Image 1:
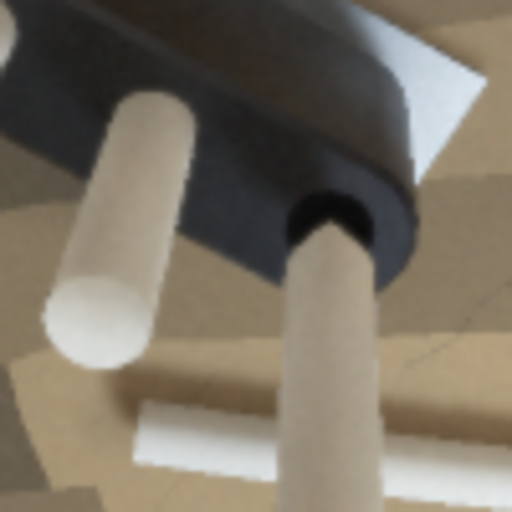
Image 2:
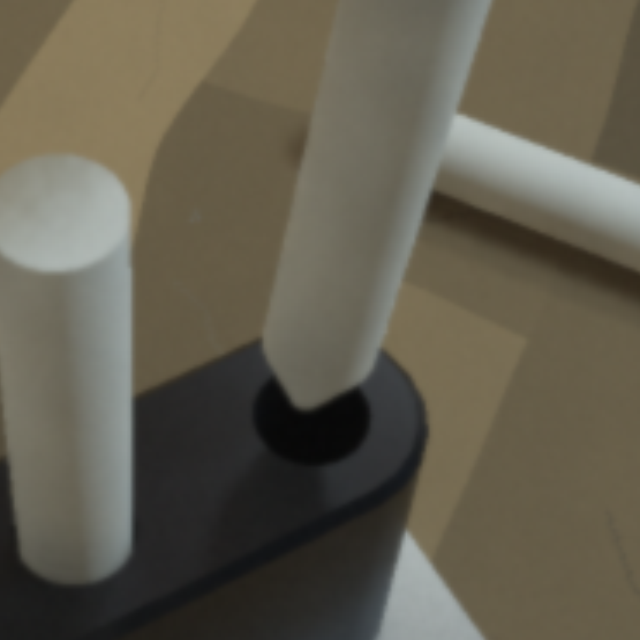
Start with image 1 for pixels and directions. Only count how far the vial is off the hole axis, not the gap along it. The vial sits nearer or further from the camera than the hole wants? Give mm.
Nearer, 1 mm.
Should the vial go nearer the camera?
No
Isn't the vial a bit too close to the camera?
Yes
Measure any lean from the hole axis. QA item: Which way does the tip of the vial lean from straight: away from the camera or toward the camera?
The tip leans 4° toward the camera.
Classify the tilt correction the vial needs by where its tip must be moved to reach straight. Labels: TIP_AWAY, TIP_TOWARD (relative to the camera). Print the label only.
TIP_AWAY
